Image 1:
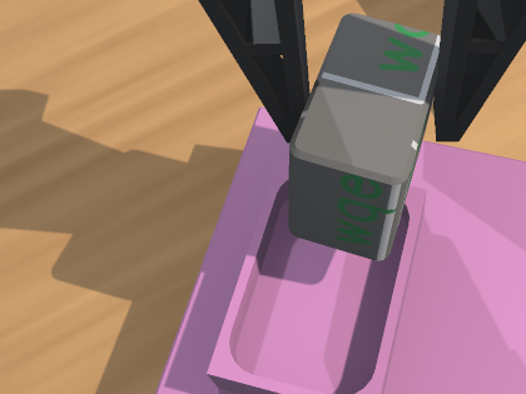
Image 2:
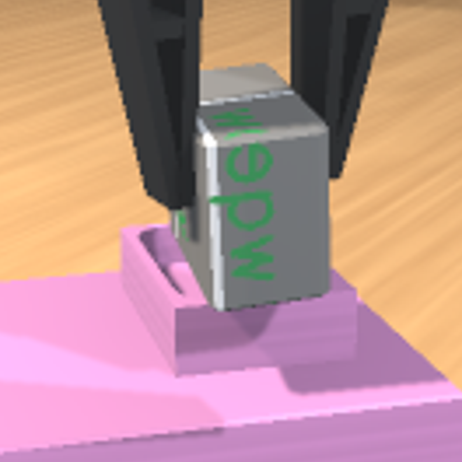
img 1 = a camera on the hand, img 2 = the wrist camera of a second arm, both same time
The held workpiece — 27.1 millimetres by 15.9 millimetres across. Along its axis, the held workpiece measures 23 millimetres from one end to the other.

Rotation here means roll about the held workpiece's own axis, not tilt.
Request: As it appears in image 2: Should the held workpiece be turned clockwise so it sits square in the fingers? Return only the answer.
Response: no

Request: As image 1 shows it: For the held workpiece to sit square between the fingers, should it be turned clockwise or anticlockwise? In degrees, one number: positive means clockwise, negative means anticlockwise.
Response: -16

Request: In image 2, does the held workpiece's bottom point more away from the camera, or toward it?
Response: away

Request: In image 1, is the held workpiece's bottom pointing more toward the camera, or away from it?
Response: away

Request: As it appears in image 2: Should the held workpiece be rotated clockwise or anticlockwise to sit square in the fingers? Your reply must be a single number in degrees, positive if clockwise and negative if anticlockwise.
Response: -16

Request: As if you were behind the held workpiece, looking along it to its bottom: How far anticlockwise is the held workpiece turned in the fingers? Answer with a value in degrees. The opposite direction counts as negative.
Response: -16
